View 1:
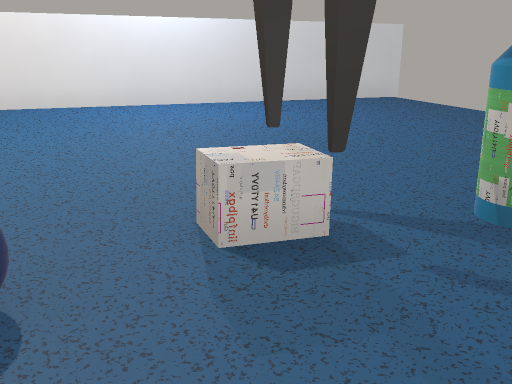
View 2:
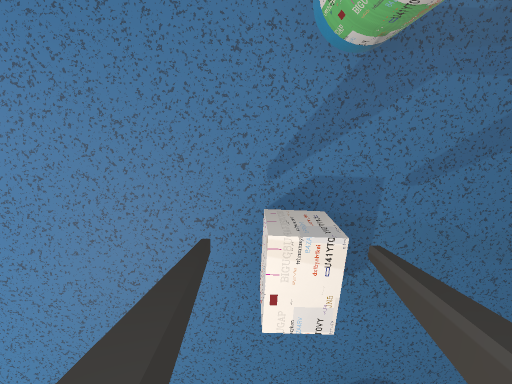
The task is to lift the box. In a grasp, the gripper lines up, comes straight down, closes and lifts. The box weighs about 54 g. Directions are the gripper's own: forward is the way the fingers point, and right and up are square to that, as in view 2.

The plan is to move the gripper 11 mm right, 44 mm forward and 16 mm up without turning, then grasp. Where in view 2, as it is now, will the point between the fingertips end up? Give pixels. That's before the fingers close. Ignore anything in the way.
(297, 202)

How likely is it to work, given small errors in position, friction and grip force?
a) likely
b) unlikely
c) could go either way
b

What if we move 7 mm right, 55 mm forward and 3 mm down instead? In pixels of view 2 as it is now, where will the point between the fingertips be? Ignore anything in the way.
(287, 220)

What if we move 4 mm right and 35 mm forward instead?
(288, 226)

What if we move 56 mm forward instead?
(280, 216)
